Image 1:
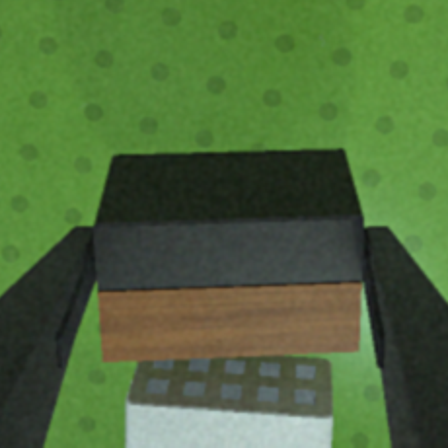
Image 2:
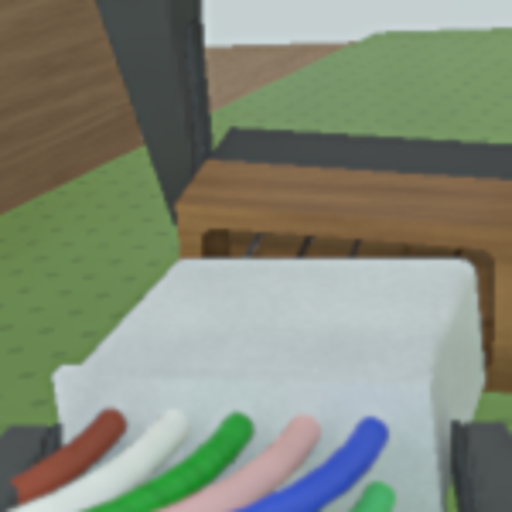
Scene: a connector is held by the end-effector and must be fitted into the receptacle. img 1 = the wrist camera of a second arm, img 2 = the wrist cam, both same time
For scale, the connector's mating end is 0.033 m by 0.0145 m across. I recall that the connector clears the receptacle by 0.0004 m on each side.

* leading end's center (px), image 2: [325, 323]
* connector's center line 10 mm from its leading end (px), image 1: [230, 431]
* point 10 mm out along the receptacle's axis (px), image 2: [327, 343]
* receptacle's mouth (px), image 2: [345, 298]
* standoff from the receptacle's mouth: 10.9 mm
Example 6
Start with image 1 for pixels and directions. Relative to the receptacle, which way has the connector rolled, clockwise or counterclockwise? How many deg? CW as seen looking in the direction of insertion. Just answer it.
6° counterclockwise
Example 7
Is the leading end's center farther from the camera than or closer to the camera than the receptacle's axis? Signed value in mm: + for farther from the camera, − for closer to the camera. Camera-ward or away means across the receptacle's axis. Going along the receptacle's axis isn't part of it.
-3.0
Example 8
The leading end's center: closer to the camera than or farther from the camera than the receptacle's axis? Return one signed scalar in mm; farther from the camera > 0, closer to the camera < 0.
-3.0
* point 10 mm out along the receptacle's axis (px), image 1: [232, 360]
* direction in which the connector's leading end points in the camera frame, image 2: [0.28, -0.22, 0.93]
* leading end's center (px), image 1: [232, 379]
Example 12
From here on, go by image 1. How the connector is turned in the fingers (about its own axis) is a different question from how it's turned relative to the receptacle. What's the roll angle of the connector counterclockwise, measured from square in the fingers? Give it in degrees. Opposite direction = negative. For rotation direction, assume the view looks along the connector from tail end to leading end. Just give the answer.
5
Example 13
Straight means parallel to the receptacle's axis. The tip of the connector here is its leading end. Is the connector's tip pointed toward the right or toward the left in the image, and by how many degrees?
Toward the right, 3°
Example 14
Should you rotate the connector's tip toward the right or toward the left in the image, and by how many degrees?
Toward the left, 3°
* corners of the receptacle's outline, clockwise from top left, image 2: [200, 227], [495, 250], [493, 371], [206, 343]
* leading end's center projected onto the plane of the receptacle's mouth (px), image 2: [345, 274]
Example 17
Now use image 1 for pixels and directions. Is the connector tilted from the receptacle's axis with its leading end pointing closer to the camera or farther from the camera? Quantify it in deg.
5° farther
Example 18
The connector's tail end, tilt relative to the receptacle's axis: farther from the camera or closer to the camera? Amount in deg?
5° closer
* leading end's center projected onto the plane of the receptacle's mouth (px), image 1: [232, 323]
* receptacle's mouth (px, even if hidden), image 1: [231, 311]
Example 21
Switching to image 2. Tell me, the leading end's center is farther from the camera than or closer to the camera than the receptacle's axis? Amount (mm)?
2.9 mm closer
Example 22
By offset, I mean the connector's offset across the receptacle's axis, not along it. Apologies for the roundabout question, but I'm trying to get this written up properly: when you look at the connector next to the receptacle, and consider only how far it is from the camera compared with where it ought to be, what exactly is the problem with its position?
It's too close to the camera
